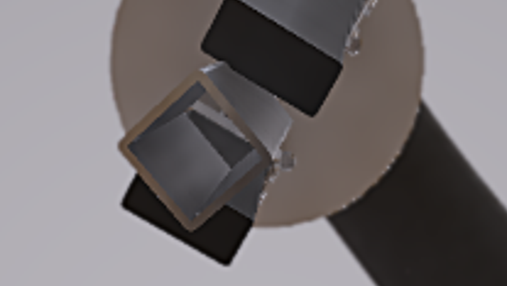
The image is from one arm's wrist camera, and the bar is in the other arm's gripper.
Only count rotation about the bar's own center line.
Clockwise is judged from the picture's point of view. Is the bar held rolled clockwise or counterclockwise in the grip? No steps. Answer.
Clockwise
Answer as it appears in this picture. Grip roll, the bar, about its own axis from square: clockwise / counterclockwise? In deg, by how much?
20° clockwise
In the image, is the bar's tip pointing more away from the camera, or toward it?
Toward
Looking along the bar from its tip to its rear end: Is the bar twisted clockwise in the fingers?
Yes
